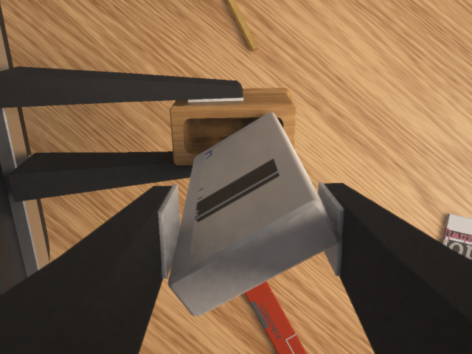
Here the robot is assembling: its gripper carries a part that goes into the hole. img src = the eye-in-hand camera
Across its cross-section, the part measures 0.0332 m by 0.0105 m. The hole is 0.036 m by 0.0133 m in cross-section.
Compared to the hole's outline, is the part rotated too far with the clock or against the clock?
against
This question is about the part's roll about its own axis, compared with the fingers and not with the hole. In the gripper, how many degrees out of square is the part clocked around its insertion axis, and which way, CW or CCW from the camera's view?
30.4° CCW
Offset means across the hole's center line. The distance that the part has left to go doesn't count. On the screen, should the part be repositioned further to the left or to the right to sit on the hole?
It should be repositioned further to the left.
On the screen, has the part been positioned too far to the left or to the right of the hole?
It has been positioned too far to the right.
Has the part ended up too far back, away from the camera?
Yes
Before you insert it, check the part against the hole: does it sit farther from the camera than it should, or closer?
Farther
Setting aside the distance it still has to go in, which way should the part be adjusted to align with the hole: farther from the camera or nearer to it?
Nearer
